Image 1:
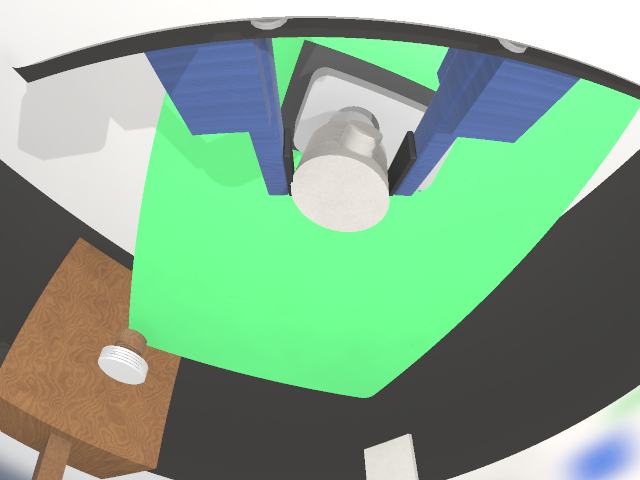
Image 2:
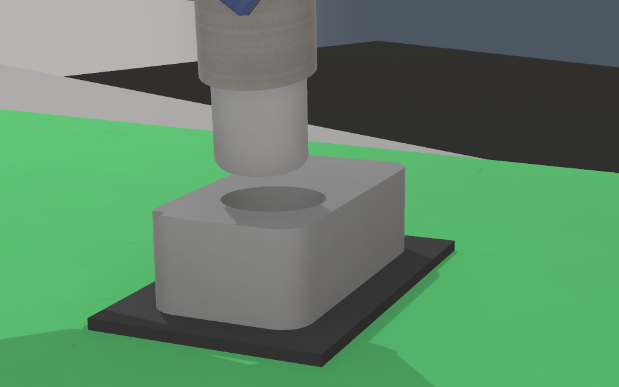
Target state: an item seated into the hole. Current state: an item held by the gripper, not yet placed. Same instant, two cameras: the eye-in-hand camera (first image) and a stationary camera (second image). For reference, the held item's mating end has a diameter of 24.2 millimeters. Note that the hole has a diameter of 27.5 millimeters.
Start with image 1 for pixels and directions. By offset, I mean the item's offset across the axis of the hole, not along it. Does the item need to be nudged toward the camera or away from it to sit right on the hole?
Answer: Away from it
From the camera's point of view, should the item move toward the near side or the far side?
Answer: Toward the far side.
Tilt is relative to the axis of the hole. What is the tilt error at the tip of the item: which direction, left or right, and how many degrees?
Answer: Right, 9°
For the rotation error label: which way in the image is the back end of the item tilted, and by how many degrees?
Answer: Left, 9°
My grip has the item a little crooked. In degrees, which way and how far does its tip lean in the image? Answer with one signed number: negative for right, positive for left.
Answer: -9°
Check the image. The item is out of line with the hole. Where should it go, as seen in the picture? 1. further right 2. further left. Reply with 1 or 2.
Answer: 1
